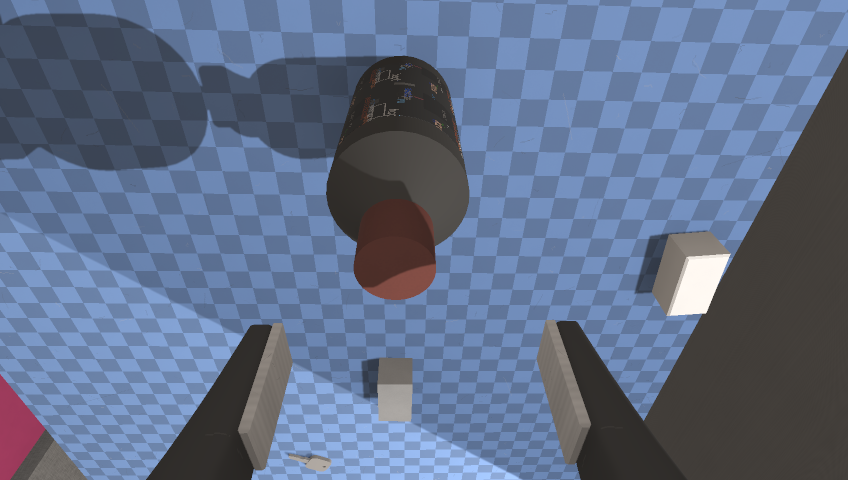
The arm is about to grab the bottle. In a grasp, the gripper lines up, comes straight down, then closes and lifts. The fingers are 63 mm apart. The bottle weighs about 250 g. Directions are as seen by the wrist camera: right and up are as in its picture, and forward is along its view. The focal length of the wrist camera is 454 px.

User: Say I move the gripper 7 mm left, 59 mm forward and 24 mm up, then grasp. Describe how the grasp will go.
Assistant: It's held firmly, and lifts cleanly.

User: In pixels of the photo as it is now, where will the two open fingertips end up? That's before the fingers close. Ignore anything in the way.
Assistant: (316, 243) and (482, 242)

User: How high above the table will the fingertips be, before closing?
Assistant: 135 mm
